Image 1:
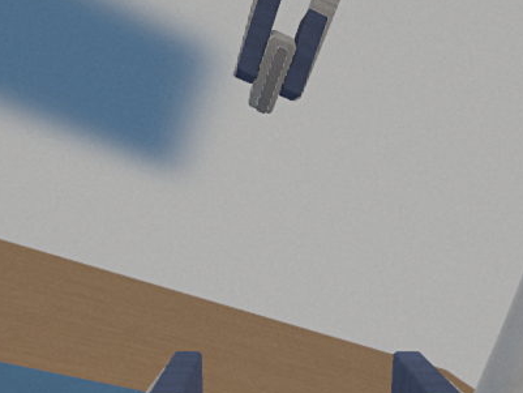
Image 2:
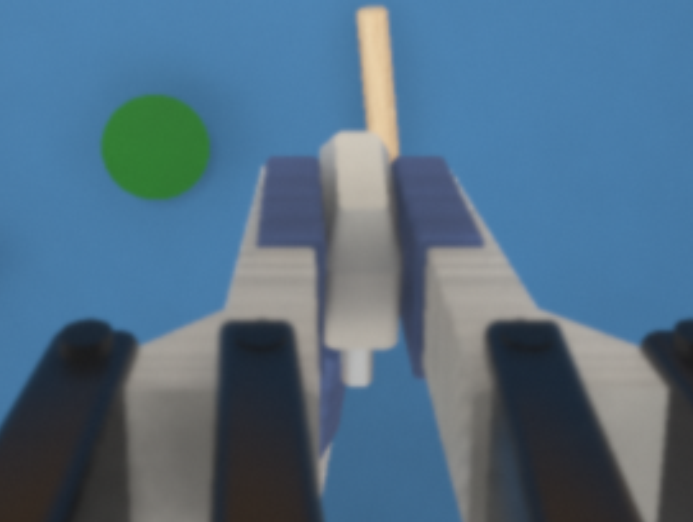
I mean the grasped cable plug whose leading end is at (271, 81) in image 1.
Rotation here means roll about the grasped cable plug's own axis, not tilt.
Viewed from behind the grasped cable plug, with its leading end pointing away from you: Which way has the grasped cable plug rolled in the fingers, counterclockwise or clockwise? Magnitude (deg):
0°
